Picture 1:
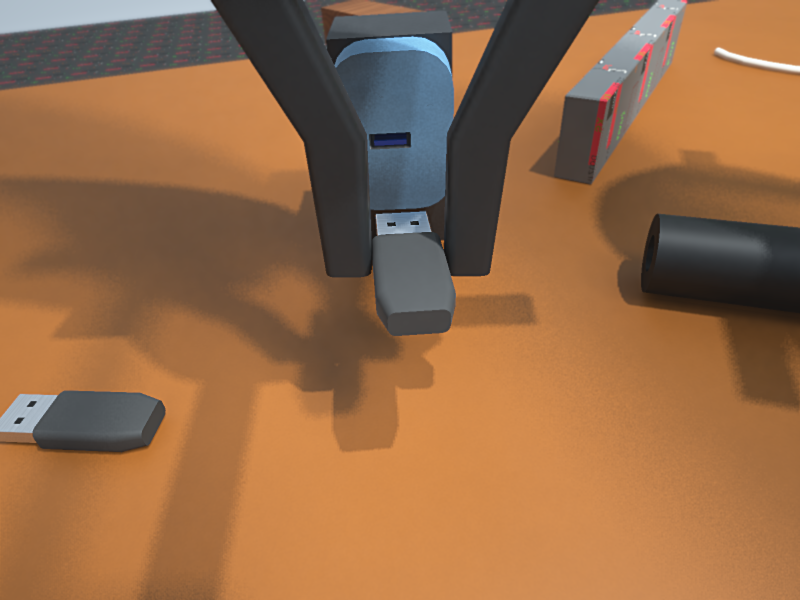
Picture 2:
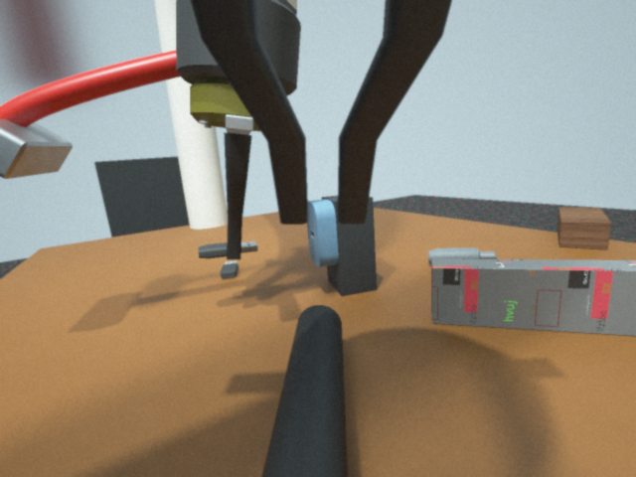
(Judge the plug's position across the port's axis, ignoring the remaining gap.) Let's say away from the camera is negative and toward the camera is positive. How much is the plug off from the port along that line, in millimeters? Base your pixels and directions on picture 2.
+2.5 mm

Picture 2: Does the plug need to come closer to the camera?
No.

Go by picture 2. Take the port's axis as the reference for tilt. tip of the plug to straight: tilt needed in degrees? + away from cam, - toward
-5.5°

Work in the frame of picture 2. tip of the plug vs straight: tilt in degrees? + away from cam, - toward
+5.5°

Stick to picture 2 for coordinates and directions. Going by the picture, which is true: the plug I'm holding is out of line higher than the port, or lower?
lower

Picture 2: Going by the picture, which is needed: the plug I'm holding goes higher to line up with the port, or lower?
higher

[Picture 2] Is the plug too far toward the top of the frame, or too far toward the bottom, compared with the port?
Too far toward the bottom

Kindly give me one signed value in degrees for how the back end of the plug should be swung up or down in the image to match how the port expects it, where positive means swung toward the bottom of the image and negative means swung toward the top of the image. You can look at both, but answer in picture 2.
+1.8°

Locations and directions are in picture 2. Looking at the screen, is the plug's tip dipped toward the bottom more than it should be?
Yes
